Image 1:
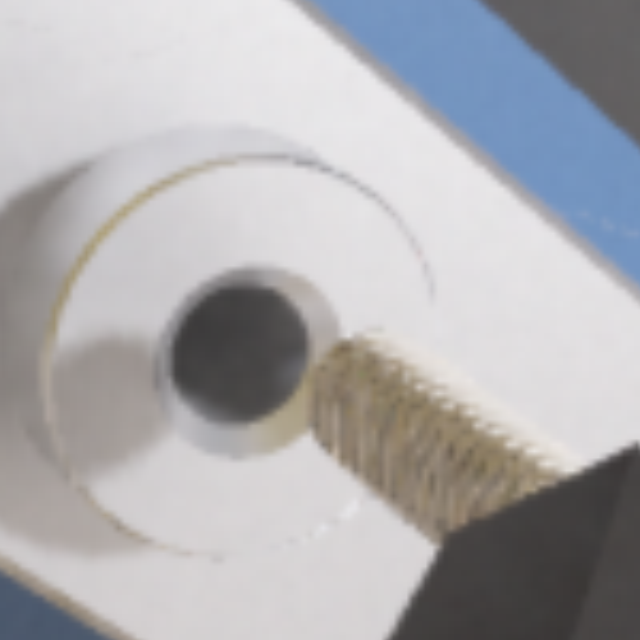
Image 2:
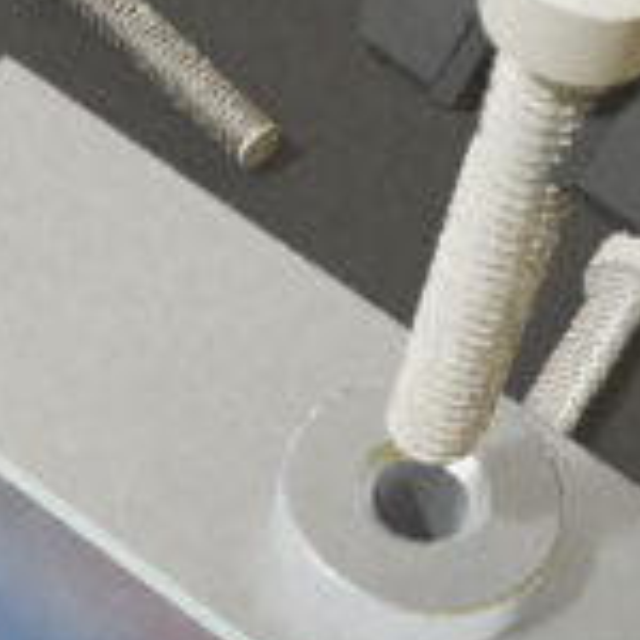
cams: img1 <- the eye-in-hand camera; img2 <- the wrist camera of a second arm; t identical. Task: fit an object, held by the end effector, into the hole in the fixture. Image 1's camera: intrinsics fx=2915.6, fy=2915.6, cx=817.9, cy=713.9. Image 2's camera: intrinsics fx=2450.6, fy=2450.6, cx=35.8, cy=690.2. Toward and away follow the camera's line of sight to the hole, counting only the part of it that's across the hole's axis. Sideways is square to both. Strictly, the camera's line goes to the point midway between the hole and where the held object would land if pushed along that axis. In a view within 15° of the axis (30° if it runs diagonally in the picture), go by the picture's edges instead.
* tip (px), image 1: (369, 396)
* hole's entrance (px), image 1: (250, 363)
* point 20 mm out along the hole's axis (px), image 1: (401, 484)
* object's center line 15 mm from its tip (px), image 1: (496, 494)
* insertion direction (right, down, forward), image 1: [-0.53, -0.40, 0.74]
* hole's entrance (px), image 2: (424, 490)
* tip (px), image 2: (434, 426)
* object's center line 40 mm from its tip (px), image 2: (554, 75)
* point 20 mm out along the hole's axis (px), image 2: (474, 349)
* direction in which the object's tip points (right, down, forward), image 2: [-0.05, 0.48, 0.88]
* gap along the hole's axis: 12.3 mm
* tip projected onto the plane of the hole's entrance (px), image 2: (406, 510)
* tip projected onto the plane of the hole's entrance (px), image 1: (278, 327)

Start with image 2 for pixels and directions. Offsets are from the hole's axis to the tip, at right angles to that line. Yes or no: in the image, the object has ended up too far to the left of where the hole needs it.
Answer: Yes

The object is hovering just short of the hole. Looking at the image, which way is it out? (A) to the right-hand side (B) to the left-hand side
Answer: B

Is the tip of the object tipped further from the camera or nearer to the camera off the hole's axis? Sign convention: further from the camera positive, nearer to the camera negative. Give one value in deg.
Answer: 0

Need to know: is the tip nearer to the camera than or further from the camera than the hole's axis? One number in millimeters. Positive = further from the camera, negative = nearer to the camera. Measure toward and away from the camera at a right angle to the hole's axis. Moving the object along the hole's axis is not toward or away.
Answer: -2.4

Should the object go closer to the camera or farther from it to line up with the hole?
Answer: Farther

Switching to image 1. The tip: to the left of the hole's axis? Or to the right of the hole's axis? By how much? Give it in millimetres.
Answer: right, 1.9 mm
